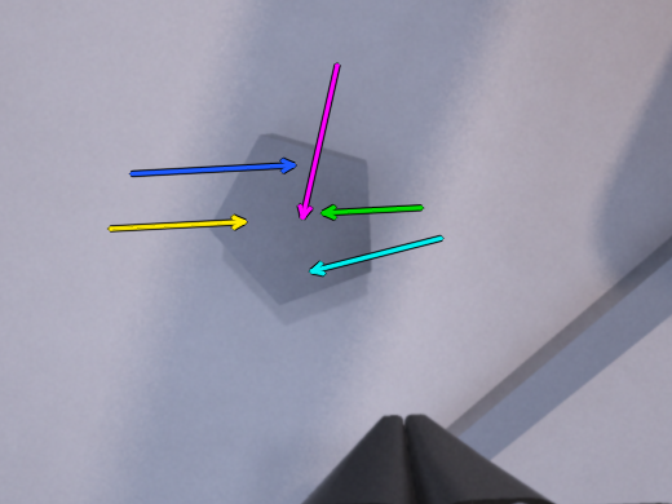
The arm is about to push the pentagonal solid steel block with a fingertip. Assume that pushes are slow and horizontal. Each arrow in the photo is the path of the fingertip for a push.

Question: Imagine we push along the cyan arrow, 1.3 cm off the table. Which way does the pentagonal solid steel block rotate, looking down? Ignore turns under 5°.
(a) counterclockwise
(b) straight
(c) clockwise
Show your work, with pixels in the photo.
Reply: The push goes from (440, 238) to (312, 271).
In the photo, it goes mostly left.
The center of mass is at (301, 217).
The push's line passes below the center of mass.
Pushing left, below the center of mass, turns it clockwise.
Answer: c
